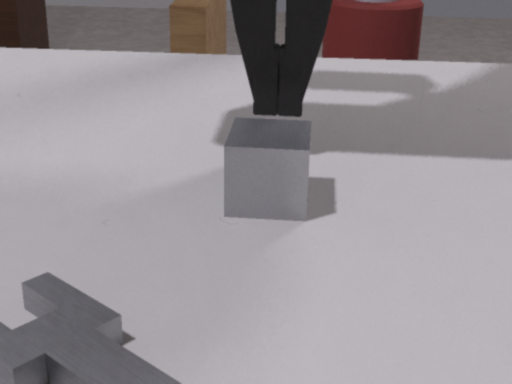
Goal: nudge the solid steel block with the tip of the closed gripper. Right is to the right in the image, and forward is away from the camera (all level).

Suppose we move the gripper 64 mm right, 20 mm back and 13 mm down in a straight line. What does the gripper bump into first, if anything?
Nothing
